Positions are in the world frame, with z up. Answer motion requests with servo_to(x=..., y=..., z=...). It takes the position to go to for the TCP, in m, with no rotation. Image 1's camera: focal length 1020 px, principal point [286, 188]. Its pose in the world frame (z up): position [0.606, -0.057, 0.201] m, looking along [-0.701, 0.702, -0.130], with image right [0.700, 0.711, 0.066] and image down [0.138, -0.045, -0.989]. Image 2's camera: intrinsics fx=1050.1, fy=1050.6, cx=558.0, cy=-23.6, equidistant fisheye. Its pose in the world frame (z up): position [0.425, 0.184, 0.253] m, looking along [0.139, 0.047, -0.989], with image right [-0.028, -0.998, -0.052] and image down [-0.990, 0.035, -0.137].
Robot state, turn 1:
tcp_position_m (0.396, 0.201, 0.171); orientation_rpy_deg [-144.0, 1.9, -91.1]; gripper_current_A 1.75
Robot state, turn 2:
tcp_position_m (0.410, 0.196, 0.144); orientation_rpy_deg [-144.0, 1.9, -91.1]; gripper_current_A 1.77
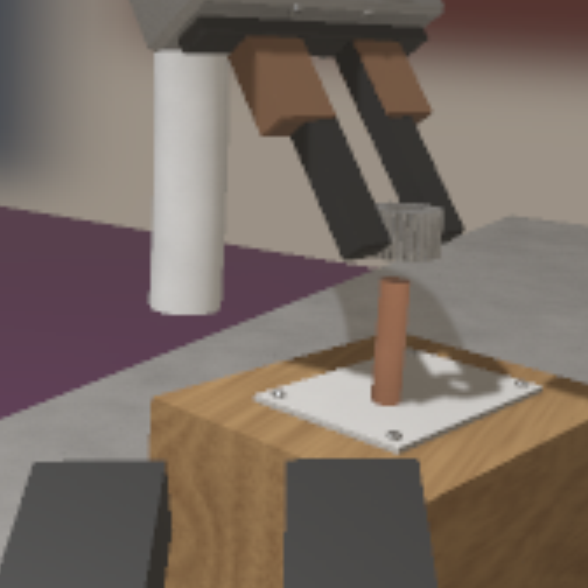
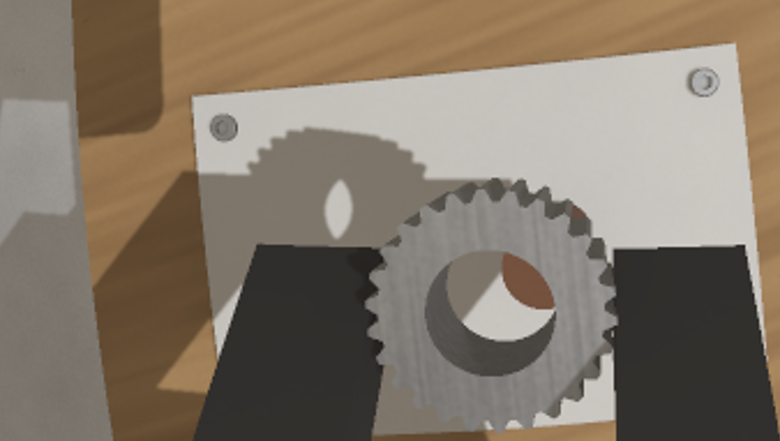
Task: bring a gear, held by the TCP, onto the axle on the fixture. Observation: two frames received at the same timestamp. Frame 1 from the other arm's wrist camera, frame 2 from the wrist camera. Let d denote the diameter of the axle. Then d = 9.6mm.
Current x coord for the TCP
0.410 m
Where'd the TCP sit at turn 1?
(0.396, 0.201, 0.171)
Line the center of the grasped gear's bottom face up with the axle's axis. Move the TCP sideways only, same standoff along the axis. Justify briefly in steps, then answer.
Now at (0.410, 0.196, 0.144)
Move by (0.001, -0.004, 0.000)
x: 0.410 + 0.001 = 0.411
y: 0.196 - 0.004 = 0.192
z: 0.144 + 0.000 = 0.144
Final answer: servo_to(x=0.411, y=0.192, z=0.144)
